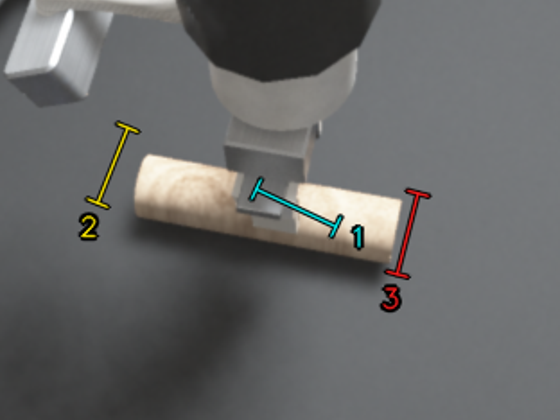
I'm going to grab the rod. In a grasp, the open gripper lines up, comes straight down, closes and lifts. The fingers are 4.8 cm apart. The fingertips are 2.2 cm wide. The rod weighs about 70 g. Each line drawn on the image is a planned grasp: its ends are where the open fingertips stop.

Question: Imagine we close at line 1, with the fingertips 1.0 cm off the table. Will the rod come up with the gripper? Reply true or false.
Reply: false
